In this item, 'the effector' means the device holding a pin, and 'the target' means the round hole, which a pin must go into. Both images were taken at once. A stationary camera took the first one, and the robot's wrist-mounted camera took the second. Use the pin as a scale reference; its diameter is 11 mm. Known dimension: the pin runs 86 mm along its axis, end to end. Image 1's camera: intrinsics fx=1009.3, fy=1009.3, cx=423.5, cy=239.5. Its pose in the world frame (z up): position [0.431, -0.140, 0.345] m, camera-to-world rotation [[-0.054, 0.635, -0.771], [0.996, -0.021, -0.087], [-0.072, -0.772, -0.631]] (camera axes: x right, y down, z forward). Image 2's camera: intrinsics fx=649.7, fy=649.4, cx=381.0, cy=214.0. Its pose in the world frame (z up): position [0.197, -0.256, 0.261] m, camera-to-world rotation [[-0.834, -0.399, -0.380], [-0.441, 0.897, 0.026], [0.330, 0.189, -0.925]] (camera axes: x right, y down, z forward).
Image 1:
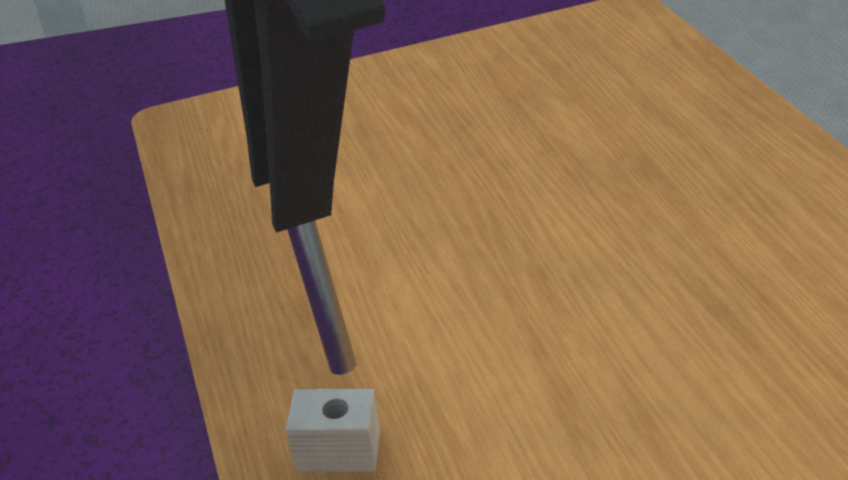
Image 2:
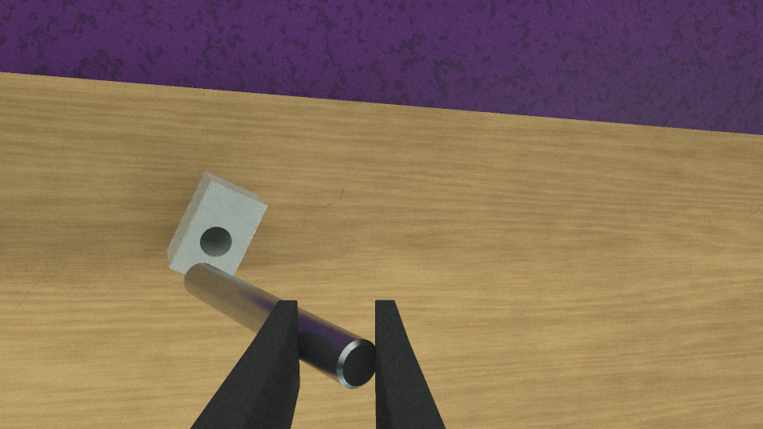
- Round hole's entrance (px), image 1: (335, 408)
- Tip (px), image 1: (344, 368)
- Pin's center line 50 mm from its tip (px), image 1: (310, 255)
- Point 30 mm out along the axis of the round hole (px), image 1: (325, 358)
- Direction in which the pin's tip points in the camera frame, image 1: [0.22, 0.90, 0.38]
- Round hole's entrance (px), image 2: (216, 241)
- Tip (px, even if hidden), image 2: (199, 279)
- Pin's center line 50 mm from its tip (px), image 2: (277, 320)
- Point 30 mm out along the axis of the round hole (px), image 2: (225, 263)
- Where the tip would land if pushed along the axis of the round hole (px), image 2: (193, 256)
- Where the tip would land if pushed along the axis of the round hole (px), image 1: (352, 417)

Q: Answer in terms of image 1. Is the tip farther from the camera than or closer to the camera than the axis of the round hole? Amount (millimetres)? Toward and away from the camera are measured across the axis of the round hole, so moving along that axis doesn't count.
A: Closer, 7 mm

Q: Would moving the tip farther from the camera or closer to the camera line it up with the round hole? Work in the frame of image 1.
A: Farther

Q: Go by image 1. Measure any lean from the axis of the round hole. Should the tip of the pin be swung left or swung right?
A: It should be swung left.

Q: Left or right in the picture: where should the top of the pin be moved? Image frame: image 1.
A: Right

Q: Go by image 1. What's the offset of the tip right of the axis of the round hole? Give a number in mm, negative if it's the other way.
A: +6

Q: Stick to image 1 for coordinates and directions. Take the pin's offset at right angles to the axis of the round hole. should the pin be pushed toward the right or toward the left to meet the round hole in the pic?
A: toward the left

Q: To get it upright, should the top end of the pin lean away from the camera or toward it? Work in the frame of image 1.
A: toward

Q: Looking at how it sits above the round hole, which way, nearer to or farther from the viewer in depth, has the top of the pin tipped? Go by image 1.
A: Away from the viewer

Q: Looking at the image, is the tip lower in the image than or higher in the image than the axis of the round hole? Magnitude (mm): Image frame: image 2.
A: Lower, 5 mm

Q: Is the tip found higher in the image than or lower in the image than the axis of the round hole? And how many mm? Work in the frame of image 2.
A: Lower, 5 mm
